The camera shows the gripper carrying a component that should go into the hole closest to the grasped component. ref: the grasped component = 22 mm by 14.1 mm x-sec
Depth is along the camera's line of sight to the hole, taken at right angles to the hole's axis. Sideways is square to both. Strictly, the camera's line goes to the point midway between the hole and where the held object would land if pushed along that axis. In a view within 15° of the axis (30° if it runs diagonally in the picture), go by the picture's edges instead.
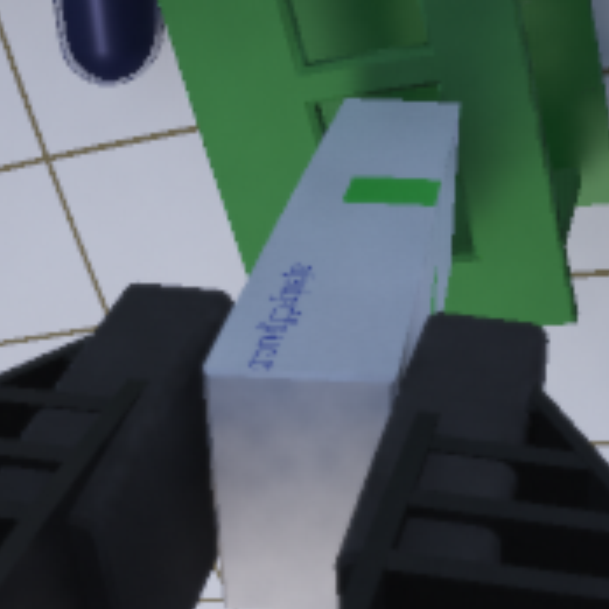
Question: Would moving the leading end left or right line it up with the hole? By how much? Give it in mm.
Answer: Left, 1 mm
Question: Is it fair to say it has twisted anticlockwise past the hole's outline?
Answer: No
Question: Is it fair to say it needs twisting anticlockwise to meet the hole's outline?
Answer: Yes
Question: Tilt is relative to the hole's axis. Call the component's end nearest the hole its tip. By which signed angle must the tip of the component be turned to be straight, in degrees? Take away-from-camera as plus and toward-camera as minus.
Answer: -10°
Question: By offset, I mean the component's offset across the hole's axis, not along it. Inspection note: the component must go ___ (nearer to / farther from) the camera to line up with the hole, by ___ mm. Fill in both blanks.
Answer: Farther from, 2 mm
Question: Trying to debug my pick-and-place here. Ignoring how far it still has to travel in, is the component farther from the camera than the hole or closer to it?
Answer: Closer
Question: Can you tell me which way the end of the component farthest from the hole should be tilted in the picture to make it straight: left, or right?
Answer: Left
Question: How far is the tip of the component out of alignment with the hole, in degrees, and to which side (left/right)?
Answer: 3 degrees, left
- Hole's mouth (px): (394, 181)
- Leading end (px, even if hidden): (399, 182)
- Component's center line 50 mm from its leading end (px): (343, 360)
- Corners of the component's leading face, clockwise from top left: (349, 100), (456, 105), (447, 261), (346, 256)
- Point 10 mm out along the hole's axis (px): (375, 217)
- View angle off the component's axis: 20°
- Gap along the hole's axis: 4 mm
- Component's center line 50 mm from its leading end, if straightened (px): (282, 415)
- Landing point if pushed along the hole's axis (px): (406, 170)
